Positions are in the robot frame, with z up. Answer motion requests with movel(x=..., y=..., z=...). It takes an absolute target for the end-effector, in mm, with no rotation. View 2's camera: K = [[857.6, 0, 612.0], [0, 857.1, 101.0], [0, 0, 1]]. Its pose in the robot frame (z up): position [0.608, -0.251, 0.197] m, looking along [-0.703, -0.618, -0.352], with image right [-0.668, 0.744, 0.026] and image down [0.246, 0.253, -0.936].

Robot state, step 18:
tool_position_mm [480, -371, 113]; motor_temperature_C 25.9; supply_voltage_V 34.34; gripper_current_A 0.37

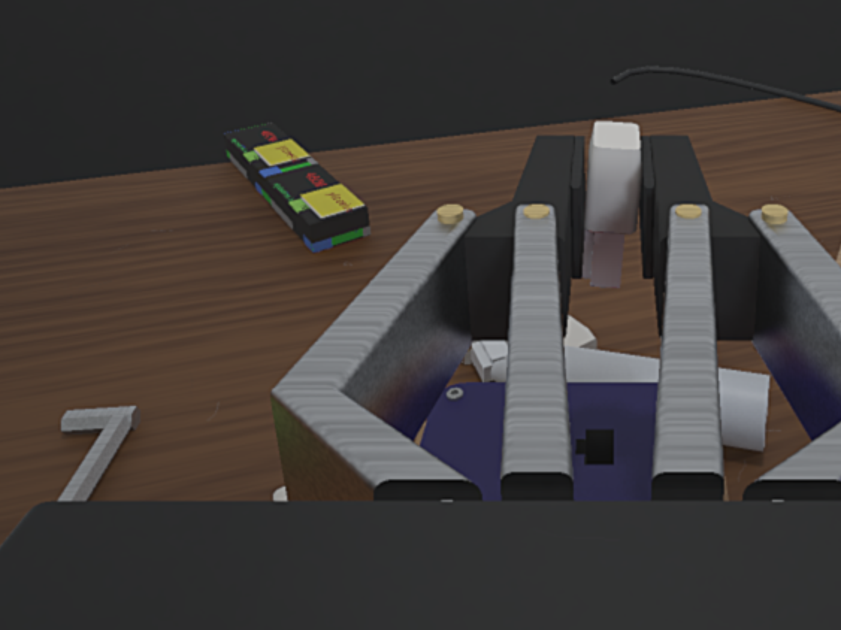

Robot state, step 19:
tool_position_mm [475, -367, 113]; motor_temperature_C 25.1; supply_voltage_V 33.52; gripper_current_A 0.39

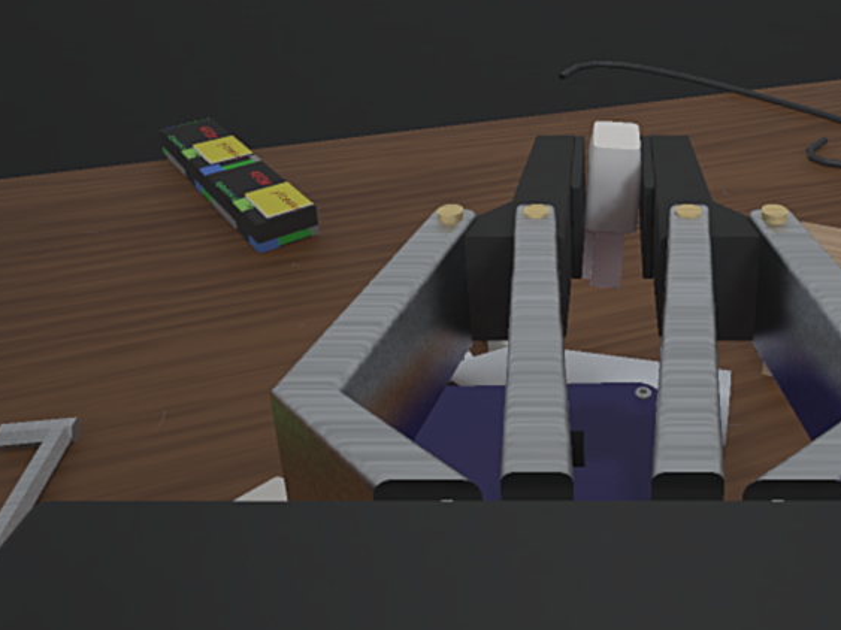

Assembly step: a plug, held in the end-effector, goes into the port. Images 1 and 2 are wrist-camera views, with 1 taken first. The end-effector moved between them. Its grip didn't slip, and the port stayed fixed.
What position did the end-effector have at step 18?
[480, -371, 113]

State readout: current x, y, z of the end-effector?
[475, -367, 113]
